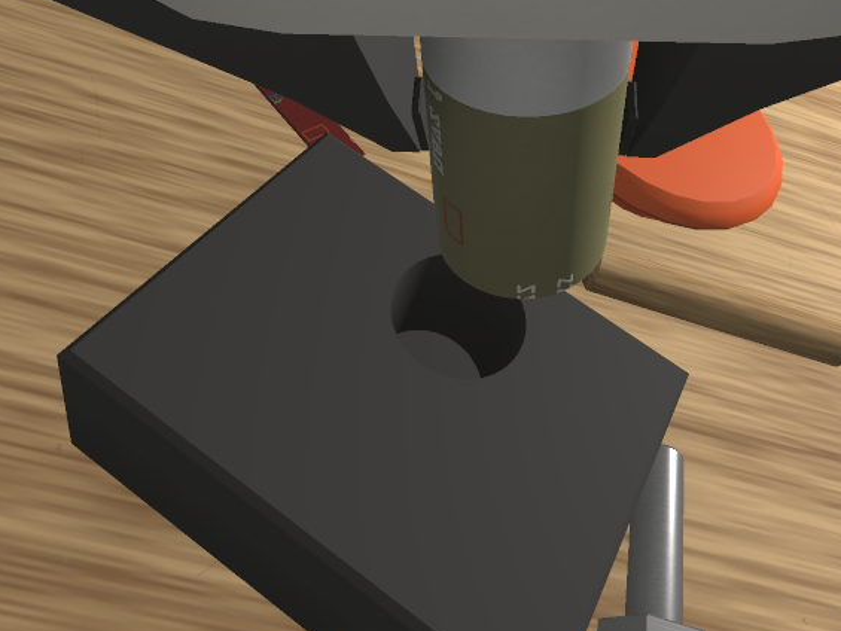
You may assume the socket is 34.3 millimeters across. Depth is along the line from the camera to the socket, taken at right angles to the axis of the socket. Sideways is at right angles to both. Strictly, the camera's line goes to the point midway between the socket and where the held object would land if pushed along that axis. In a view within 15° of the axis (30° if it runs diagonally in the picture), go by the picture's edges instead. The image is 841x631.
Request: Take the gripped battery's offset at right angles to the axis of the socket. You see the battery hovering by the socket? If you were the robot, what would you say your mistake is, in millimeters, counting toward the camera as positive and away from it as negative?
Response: +9.4 mm

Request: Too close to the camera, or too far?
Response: Too close.

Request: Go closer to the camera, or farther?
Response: Farther.

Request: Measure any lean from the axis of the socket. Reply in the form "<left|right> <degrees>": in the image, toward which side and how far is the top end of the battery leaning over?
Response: left 17

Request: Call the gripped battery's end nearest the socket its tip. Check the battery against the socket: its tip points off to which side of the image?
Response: Right

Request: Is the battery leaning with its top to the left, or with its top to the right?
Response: Top to the left
